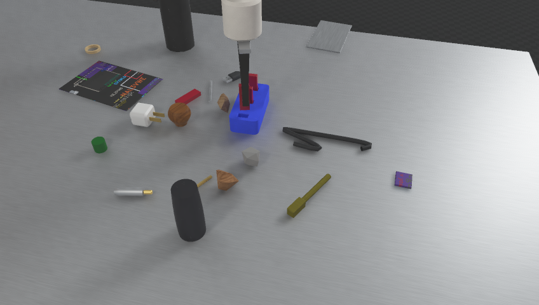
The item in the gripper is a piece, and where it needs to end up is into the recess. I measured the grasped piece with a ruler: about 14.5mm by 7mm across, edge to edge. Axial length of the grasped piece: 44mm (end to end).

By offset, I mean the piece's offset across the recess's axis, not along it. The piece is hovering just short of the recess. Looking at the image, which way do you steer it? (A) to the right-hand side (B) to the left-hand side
B
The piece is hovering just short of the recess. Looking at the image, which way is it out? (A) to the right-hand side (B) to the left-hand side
A
